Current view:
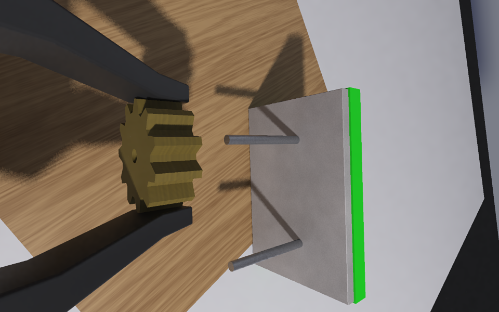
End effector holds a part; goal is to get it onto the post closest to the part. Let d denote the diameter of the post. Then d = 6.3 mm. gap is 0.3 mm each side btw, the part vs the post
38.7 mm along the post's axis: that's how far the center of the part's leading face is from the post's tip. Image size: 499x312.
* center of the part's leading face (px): (177, 154)
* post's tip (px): (226, 139)
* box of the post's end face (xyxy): [223, 134, 229, 144]
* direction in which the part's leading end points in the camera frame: [0.78, -0.04, 0.63]
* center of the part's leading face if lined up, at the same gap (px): (167, 139)
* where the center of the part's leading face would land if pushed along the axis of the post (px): (237, 152)

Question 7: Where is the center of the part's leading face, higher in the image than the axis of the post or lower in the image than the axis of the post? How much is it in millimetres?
lower, 7.8 mm

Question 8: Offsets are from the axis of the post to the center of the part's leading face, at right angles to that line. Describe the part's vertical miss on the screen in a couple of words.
Too far down

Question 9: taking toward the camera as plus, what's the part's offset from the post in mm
+11.2 mm

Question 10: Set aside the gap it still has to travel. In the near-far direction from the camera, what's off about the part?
It's too near the camera.
